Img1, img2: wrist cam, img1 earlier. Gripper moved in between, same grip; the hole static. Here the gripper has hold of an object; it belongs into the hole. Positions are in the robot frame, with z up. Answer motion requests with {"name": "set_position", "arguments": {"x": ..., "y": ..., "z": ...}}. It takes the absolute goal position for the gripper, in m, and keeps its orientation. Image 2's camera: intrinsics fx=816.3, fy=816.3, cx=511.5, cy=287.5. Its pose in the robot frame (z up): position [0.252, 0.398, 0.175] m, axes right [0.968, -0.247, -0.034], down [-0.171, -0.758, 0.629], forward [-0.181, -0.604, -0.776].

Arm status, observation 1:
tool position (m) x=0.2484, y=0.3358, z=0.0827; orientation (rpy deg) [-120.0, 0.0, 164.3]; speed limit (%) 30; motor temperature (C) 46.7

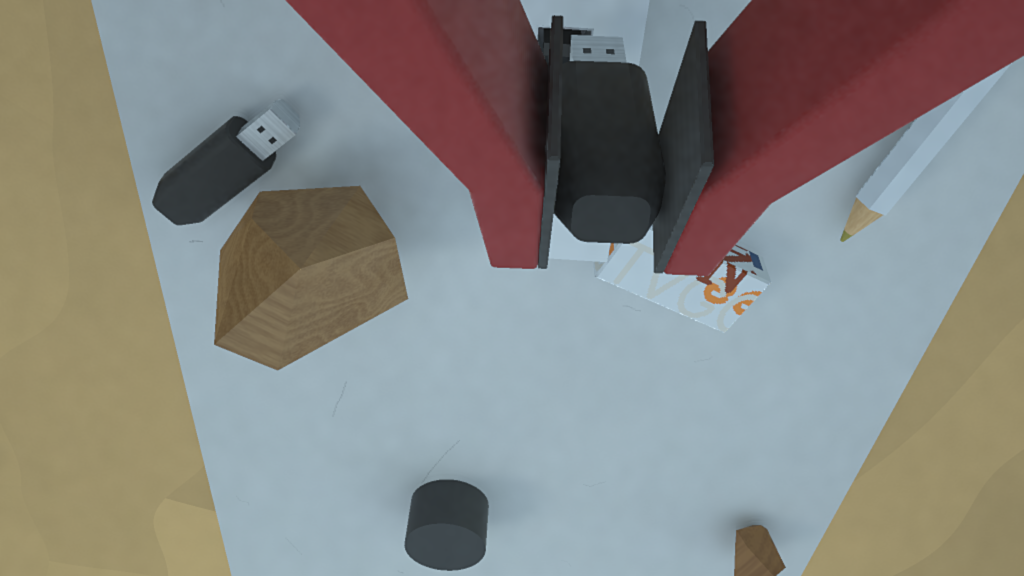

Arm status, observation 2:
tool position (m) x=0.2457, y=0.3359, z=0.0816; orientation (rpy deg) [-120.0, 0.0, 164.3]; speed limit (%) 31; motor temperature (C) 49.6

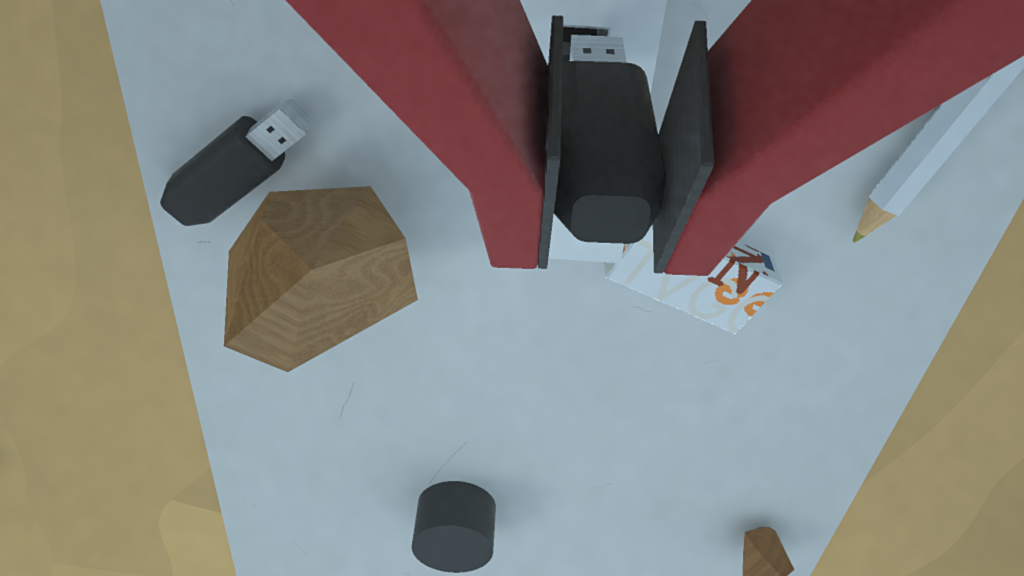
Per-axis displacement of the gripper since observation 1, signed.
x=-0.0027, y=0.0001, z=-0.0011

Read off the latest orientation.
[-120.0, 0.0, 164.3]

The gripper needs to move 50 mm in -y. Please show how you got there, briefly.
Now at x=0.2457, y=0.3359, z=0.0816
Move by x=0.0000, y=-0.0500, z=0.0000
x: 0.2457 + 0.0000 = 0.2457
y: 0.3359 - 0.0500 = 0.2859
z: 0.0816 + 0.0000 = 0.0816
Final answer: {"name": "set_position", "arguments": {"x": 0.2457, "y": 0.2859, "z": 0.0816}}
